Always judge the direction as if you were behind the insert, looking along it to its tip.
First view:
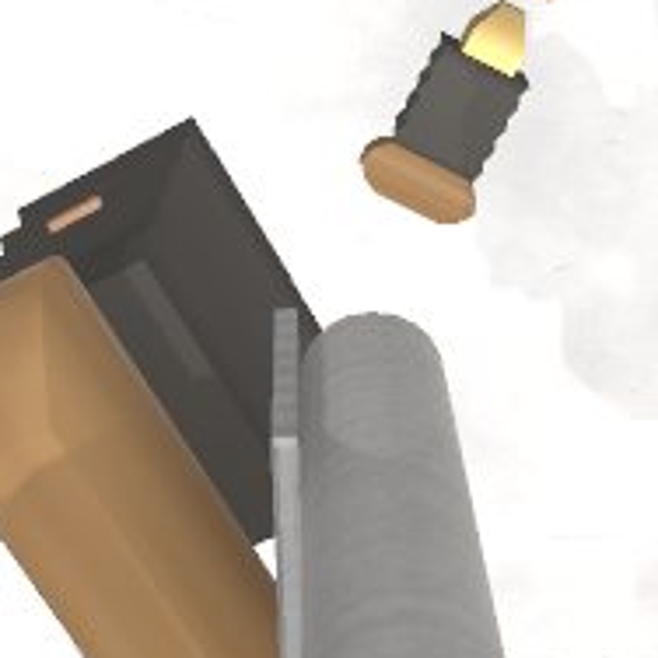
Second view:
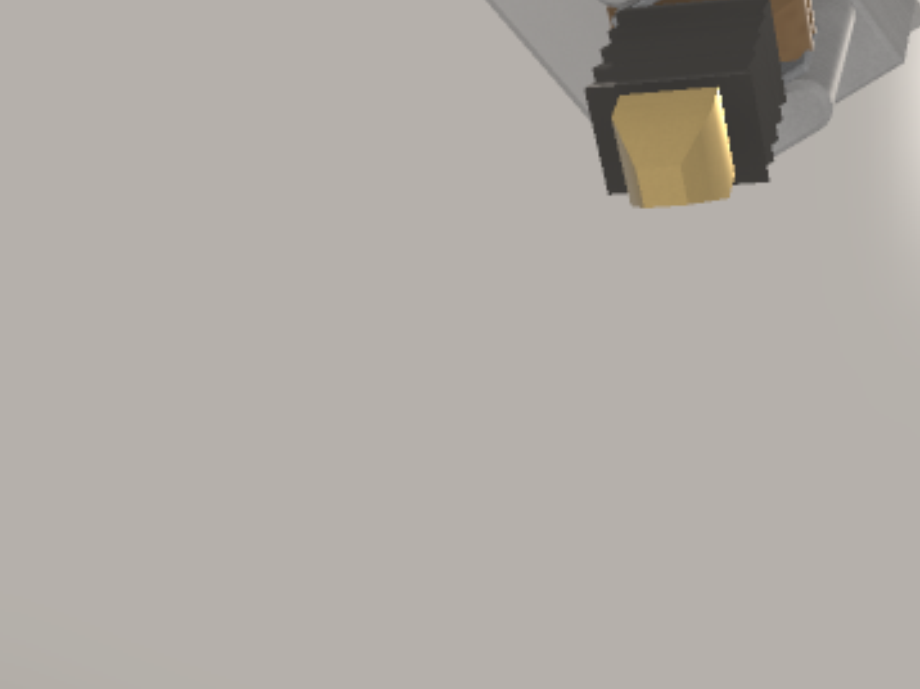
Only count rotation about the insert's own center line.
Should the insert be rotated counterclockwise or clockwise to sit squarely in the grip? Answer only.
Clockwise

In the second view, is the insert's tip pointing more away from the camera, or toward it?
Toward
